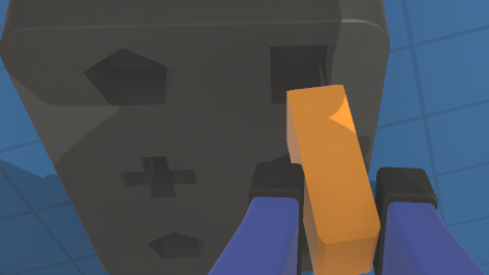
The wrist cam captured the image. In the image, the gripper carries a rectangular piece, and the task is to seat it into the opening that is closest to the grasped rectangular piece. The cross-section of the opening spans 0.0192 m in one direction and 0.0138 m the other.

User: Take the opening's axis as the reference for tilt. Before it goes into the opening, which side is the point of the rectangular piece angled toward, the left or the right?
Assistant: It's angled toward the left.
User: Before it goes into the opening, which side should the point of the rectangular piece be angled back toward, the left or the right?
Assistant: It should be angled back toward the right.
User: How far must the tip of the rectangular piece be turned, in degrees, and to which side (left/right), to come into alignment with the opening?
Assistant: 6 degrees, right
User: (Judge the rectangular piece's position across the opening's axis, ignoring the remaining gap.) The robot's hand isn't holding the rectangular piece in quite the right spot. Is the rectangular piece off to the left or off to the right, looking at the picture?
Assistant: It's off to the right.
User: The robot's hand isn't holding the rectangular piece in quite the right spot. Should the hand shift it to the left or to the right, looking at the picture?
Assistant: It should shift it to the left.
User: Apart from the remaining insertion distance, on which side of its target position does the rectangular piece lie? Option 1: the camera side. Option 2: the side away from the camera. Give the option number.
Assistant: 1
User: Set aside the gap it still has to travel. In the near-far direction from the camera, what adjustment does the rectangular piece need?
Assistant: Move it farther from the camera.
